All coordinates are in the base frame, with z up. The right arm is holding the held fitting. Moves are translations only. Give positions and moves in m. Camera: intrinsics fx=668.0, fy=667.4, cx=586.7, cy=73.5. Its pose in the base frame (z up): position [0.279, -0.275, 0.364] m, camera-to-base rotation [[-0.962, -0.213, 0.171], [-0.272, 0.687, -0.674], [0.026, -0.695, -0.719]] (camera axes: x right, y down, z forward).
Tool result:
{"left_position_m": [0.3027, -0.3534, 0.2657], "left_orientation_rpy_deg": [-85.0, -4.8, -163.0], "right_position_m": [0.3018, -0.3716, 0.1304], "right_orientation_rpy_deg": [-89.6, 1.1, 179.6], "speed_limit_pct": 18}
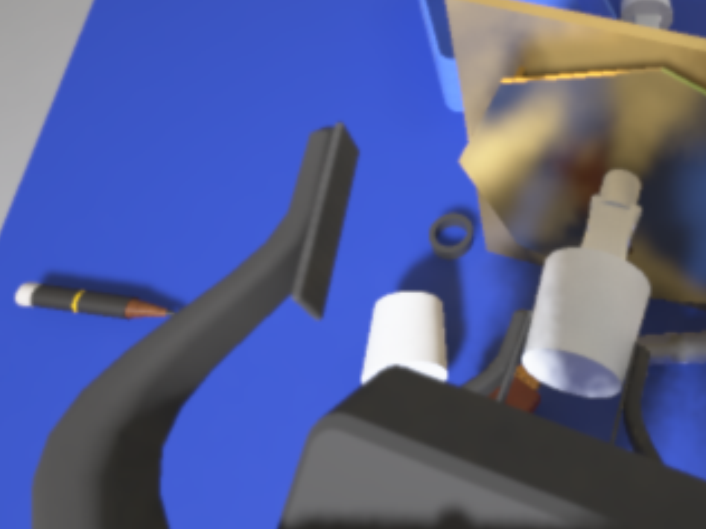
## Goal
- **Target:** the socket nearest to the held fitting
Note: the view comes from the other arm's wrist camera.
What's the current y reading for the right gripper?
-0.3716
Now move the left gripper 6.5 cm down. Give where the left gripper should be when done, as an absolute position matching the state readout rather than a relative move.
[0.3027, -0.3534, 0.2007]
